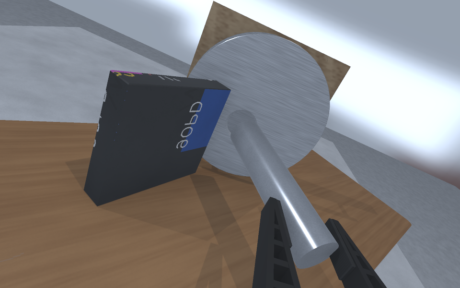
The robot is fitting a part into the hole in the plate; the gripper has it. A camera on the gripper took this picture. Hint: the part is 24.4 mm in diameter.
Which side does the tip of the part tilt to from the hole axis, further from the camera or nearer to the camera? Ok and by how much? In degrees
nearer, 19°
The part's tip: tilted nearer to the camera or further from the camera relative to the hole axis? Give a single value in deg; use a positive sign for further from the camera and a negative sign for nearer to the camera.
-19
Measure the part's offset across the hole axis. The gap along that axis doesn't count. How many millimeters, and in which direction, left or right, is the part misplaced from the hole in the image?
2.5 mm, right
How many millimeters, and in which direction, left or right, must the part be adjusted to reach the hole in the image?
2.5 mm, left
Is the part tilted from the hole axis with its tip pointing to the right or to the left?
left
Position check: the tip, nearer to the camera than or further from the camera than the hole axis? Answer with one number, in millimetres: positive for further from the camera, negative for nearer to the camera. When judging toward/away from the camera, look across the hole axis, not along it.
-4.9
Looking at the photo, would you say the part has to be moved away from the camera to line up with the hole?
Yes
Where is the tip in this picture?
(244, 133)
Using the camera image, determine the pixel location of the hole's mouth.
(241, 125)
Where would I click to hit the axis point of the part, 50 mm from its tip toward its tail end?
(272, 179)
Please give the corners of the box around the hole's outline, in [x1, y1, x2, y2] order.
[227, 111, 254, 137]
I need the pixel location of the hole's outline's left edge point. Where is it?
(227, 126)
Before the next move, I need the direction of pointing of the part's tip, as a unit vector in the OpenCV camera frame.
[-0.32, -0.64, 0.70]
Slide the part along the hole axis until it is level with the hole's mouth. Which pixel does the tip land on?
(243, 119)
